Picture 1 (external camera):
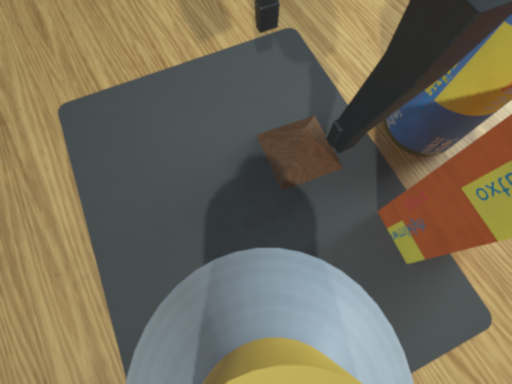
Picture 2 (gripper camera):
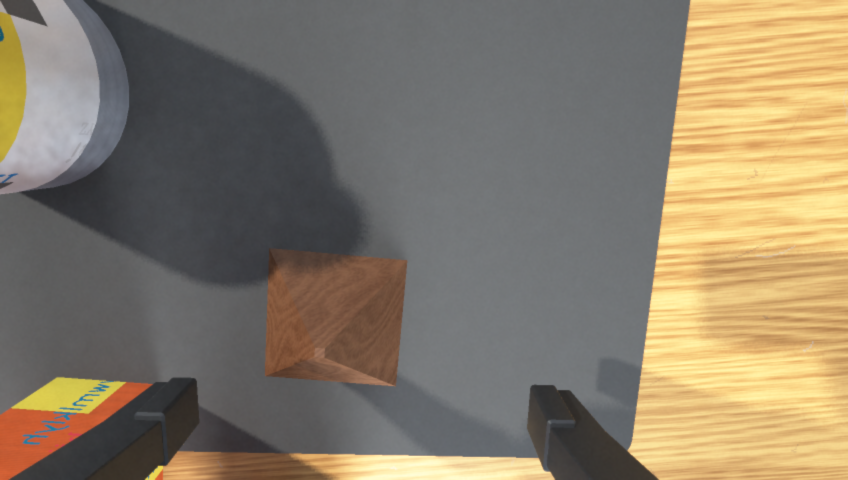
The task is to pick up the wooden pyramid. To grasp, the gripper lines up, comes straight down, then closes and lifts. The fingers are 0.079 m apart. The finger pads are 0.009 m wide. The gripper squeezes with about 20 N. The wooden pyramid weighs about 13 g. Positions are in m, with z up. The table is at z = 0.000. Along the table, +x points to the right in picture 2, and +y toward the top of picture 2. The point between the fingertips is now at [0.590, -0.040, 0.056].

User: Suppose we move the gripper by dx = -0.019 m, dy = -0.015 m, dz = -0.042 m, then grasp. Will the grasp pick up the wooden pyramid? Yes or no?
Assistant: No

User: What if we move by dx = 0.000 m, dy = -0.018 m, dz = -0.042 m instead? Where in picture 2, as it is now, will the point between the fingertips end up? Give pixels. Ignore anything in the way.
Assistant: [378, 385]

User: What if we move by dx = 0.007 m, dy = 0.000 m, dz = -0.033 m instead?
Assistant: [399, 347]

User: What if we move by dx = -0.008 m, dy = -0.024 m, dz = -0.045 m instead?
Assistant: [356, 400]
